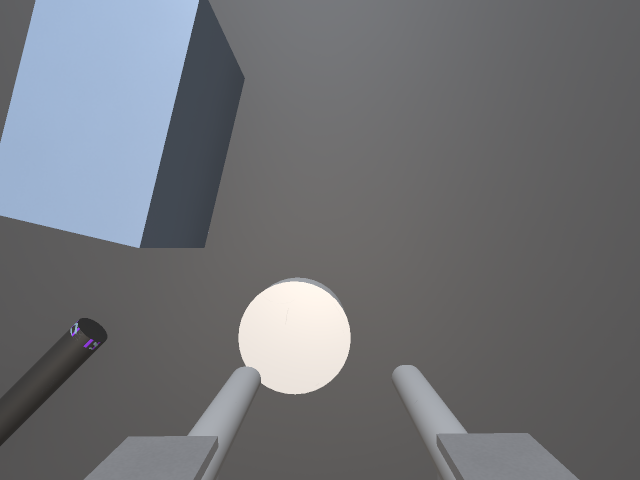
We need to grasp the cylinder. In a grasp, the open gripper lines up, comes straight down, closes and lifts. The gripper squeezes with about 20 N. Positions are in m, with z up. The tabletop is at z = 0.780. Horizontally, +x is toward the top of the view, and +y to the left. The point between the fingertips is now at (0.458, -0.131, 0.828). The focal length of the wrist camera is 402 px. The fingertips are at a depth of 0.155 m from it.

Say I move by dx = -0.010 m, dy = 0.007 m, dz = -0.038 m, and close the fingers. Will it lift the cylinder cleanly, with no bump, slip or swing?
No

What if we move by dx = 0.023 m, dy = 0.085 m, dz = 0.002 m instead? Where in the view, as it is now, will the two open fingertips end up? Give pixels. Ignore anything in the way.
(38, 319) and (168, 318)
